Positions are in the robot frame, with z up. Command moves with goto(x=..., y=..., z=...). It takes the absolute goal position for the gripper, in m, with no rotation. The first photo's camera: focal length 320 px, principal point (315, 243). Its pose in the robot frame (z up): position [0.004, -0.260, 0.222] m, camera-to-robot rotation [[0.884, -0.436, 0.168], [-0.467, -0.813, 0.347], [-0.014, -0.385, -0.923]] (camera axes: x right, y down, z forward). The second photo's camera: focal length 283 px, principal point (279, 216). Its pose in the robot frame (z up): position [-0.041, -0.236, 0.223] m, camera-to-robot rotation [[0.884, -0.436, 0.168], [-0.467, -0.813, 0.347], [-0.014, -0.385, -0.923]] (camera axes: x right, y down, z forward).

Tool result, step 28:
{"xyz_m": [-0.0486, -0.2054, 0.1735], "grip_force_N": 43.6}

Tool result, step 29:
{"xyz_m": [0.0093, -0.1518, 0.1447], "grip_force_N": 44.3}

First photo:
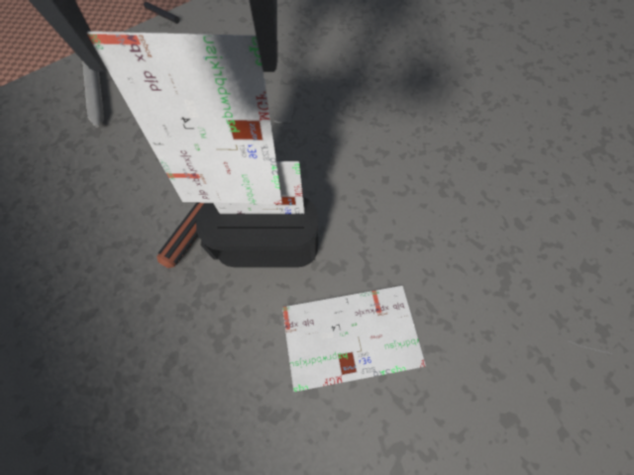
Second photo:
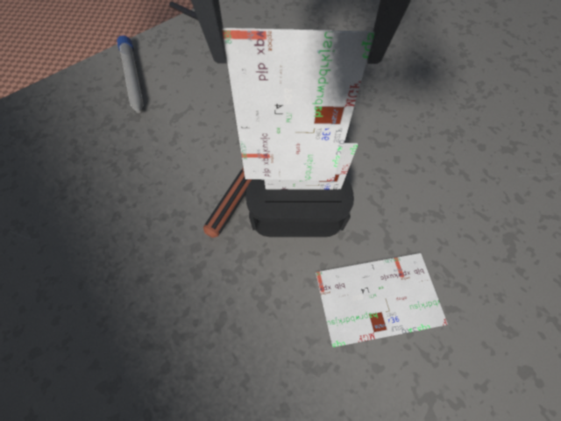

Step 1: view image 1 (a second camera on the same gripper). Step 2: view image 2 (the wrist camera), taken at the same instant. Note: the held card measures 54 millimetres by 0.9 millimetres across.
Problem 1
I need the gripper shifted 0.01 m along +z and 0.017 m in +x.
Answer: goto(x=0.0263, y=-0.1518, z=0.1547)
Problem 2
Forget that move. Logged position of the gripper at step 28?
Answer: [-0.0486, -0.2054, 0.1735]
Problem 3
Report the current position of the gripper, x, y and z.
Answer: [0.0093, -0.1518, 0.1447]
